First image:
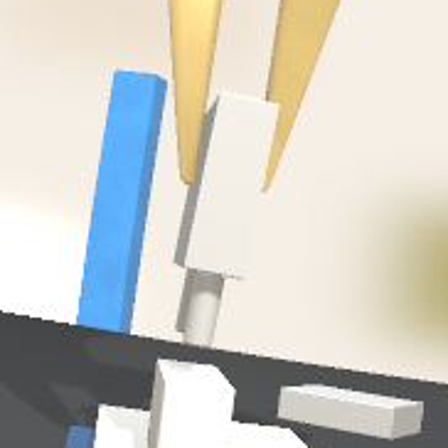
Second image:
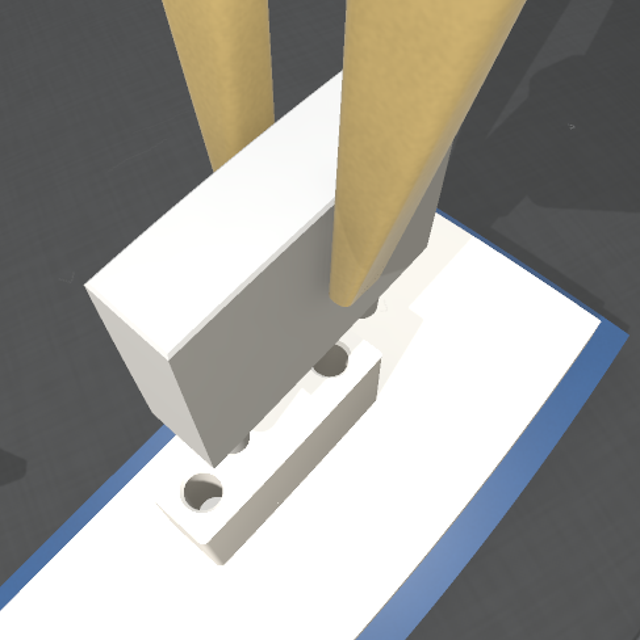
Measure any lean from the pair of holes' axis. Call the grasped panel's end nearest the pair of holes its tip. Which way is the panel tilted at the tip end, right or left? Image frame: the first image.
Left

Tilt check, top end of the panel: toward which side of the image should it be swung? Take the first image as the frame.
Left

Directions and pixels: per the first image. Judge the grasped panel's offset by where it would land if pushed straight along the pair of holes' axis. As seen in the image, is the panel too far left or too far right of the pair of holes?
Too far left

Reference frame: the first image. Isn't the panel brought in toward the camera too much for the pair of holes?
No

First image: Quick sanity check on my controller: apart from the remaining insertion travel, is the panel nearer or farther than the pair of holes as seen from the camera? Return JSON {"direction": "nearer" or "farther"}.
{"direction": "farther"}
